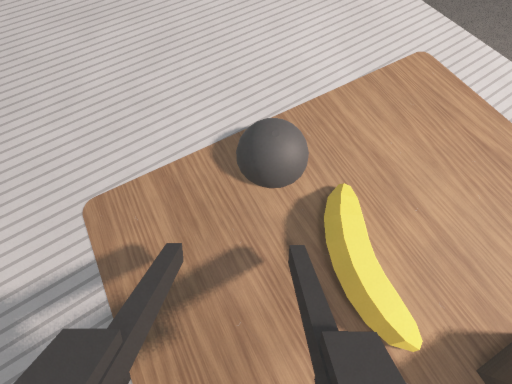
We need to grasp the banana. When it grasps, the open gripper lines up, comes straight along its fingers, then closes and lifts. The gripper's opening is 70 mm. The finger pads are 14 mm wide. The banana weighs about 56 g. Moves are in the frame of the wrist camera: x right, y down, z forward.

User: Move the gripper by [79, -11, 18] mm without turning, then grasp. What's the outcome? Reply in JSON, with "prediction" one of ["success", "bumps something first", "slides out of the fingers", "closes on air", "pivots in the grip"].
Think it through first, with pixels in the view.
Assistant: Open fingertips: [297, 229] and [390, 231]
Their height above the table: 11 mm
Way in: clear.
The fingers overlap it by 27 mm from their tips.
Width at the pads: 31 mm
Once gripped, the pads press on it about 10° from head-on.
Weight: about 56 g
Center of mass: [360, 261]
The pads can hold that.
Answer: {"prediction": "success"}

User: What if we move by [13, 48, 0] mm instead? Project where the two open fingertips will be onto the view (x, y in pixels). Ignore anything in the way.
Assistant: [203, 323] and [308, 324]

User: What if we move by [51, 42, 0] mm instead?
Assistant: [260, 315] and [365, 316]

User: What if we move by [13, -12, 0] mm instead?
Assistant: [202, 233] and [308, 234]

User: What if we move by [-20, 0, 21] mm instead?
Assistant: [165, 244] and [257, 245]

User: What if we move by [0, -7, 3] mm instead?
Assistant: [184, 240] and [288, 241]
